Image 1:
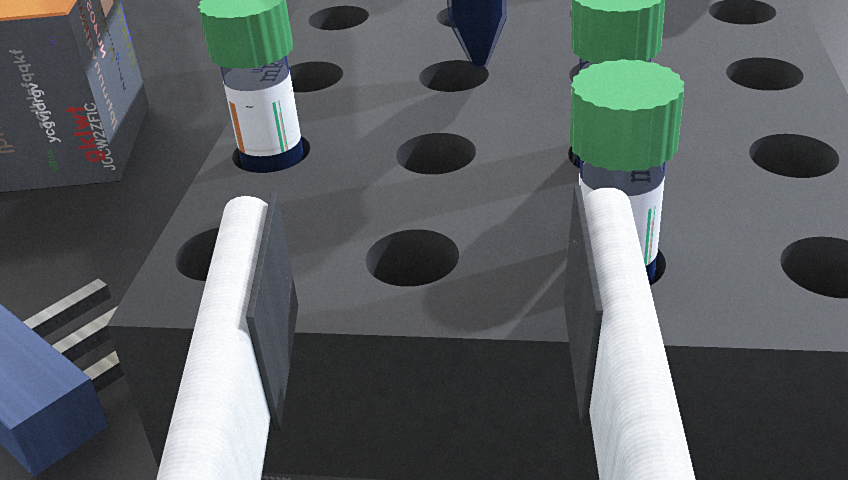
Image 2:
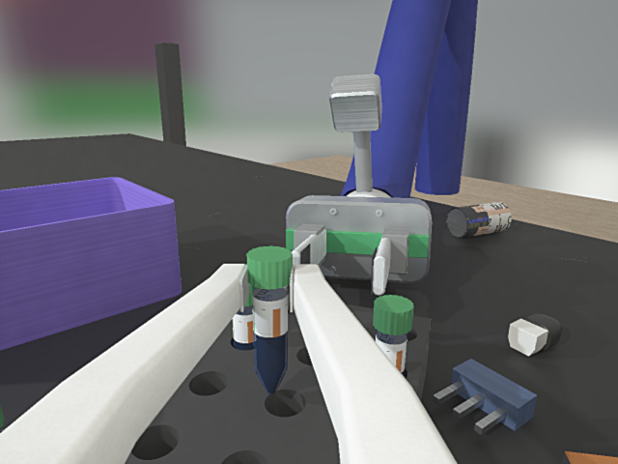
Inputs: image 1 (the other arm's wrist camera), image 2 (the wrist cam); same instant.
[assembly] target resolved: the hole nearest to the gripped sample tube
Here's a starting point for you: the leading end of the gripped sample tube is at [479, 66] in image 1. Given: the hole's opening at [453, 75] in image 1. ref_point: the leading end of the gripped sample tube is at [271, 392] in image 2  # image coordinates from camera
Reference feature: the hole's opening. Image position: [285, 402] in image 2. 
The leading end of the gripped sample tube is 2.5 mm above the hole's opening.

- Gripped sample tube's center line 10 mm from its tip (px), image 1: [477, 25]
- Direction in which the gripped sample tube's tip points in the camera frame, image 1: [0.08, 0.80, 0.59]
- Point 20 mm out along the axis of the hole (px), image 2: [284, 358]
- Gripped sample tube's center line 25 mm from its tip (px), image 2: [270, 337]
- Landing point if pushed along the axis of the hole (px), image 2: [271, 398]
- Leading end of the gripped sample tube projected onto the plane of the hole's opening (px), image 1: [480, 76]
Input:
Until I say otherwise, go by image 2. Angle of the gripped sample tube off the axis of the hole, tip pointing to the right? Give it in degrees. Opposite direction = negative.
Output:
-0.4
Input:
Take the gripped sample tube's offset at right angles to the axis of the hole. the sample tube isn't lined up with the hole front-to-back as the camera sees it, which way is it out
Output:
back, away from the camera
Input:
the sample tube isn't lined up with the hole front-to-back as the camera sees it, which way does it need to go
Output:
forward, toward the camera
